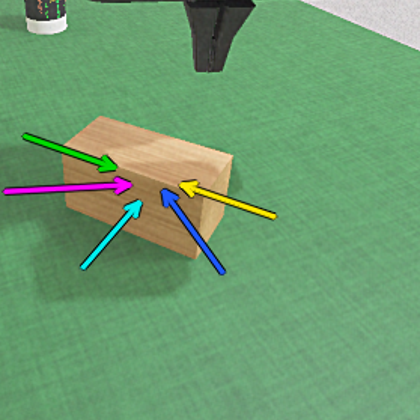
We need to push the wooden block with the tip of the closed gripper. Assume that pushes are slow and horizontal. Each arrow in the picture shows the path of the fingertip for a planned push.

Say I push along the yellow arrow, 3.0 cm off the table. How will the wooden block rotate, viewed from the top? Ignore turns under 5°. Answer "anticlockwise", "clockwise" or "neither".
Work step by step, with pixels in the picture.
The push goes from [273, 216] to [182, 185].
In the picture, it goes mostly left.
The center of mass is at [144, 182]. Projected to the push's height, it's at [144, 172].
The push's line passes through the center of mass.
Pushing left, through the center of mass, slides it with almost no turn.
Answer: neither
